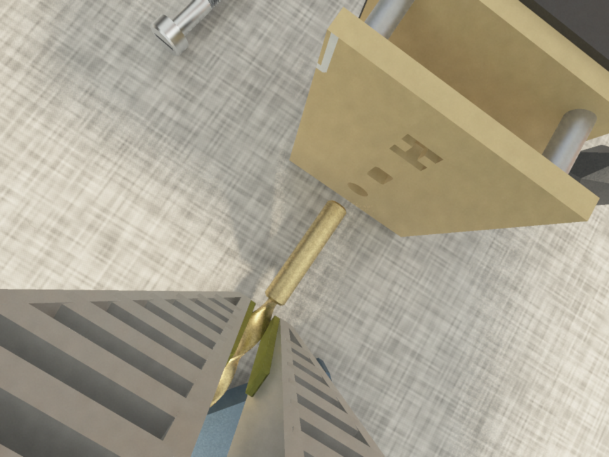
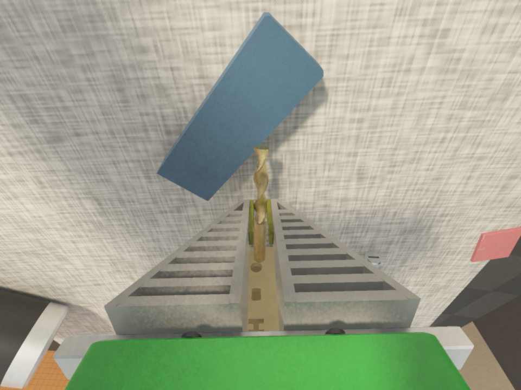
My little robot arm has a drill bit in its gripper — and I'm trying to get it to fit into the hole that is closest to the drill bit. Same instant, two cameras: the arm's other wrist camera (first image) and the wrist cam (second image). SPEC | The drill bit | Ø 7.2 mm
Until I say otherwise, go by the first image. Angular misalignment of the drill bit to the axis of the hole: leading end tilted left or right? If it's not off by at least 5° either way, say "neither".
neither

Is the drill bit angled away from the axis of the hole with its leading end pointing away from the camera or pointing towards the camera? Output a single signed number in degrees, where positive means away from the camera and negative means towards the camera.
1

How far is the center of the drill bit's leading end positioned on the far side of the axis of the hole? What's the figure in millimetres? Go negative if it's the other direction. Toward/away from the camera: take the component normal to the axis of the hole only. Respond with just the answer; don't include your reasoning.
1.0

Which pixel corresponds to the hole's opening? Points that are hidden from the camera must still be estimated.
[357, 189]

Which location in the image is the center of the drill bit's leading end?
[338, 205]

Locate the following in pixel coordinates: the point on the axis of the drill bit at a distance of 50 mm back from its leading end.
[245, 340]

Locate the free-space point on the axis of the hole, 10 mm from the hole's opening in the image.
[340, 215]

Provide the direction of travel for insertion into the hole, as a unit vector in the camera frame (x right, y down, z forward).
[0.54, -0.83, 0.13]

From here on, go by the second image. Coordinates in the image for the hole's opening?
[256, 267]

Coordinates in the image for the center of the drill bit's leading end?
[259, 258]

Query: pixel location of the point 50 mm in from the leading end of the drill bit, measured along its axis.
[260, 199]

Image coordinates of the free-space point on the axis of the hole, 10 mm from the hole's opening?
[255, 257]

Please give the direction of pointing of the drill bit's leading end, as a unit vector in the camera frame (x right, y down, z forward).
[-0.01, 0.75, 0.66]

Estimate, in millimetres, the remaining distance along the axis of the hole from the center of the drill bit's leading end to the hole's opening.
7.5 mm

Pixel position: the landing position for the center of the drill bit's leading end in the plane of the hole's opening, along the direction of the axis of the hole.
[259, 265]

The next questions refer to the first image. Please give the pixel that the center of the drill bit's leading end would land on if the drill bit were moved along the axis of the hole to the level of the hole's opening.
[350, 186]
